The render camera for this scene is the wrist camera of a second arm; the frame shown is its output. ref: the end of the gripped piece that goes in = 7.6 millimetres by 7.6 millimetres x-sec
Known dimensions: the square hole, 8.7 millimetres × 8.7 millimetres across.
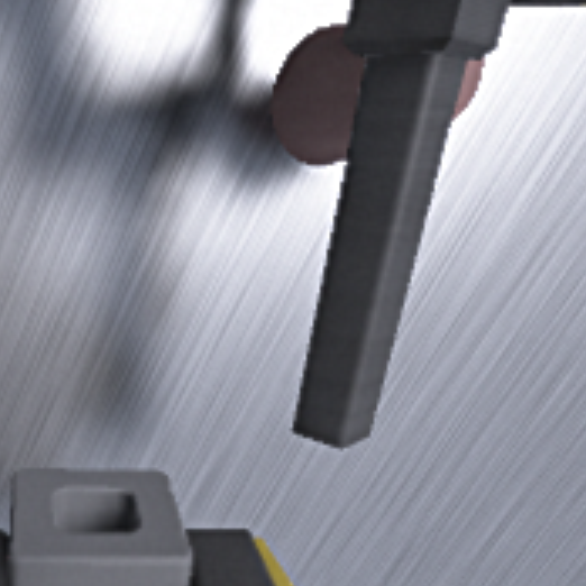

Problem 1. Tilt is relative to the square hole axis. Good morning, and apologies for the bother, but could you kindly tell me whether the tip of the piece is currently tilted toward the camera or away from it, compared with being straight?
Toward

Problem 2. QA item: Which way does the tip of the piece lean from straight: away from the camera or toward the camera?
The tip leans 4.2° toward the camera.

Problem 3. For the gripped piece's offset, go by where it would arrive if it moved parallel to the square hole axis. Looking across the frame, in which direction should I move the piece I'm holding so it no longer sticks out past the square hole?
To the left.

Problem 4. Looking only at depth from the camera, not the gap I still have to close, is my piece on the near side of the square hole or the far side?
It's on the far side.

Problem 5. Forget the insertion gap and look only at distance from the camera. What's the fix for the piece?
Move it toward the camera.

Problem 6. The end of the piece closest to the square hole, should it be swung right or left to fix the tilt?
It should be swung left.

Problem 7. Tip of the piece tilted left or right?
Right
